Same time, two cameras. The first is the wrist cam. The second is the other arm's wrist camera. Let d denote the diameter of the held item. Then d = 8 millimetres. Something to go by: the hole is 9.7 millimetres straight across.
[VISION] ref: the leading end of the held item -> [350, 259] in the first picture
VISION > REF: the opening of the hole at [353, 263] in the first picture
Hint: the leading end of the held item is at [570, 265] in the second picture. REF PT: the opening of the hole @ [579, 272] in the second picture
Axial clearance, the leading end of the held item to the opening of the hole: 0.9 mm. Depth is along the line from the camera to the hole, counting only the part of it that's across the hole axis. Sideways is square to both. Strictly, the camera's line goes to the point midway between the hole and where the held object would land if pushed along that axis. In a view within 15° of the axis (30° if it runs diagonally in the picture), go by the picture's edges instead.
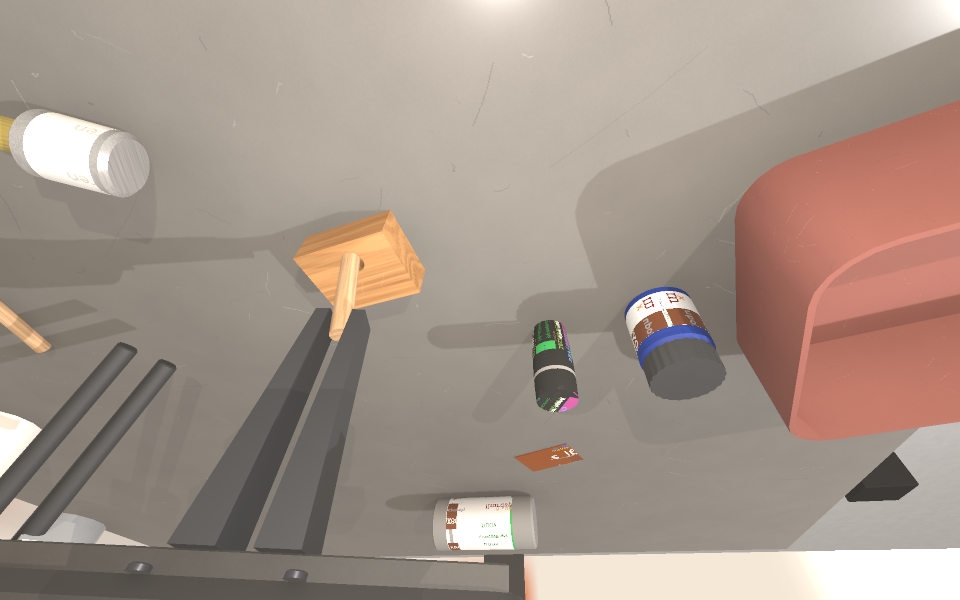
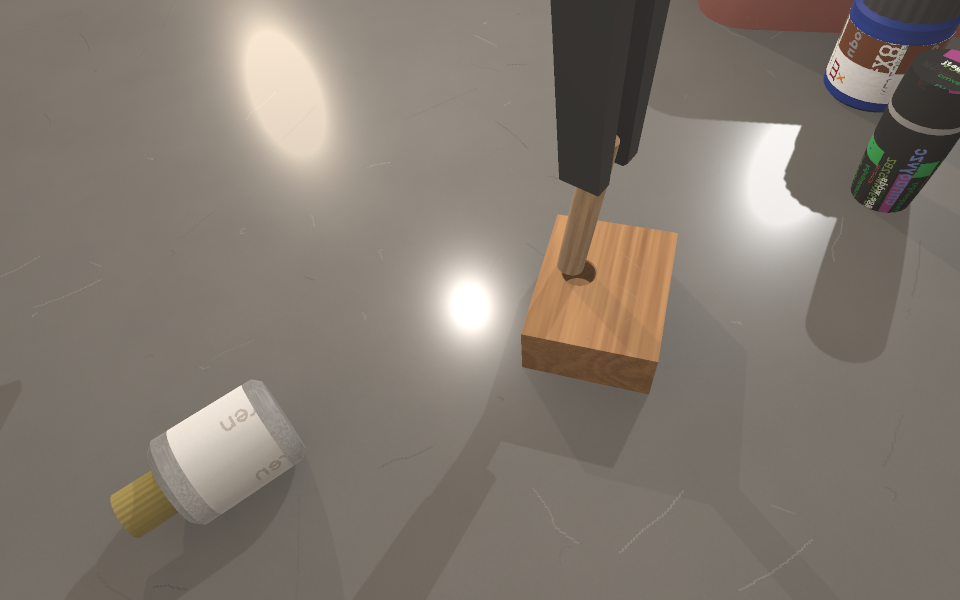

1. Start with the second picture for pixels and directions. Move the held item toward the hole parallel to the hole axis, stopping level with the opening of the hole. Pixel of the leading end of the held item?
[570, 267]
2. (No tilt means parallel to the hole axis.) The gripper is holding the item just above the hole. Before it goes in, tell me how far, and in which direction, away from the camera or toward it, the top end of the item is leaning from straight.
7 degrees, away from the camera
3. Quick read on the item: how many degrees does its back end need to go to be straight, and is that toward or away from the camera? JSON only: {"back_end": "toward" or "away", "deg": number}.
{"back_end": "toward", "deg": 7}
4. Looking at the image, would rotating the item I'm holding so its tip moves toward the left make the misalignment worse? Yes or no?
Yes
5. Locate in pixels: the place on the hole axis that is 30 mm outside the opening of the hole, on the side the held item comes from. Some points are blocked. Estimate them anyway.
[584, 197]
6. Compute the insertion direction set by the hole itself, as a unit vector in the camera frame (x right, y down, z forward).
[0.08, 0.60, 0.80]
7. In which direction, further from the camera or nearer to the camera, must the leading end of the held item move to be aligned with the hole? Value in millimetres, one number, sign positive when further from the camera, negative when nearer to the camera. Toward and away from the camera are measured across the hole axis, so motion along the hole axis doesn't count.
-1.5
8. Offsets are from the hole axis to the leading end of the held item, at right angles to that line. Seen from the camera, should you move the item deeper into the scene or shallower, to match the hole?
Shallower
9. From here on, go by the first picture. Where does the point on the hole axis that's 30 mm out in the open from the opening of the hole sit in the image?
[332, 309]
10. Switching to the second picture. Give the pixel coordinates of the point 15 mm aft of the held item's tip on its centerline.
[580, 227]
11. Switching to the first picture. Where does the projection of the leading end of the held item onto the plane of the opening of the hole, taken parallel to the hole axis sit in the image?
[351, 258]
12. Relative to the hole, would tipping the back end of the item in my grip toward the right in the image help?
No
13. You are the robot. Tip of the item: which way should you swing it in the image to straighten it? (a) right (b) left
a
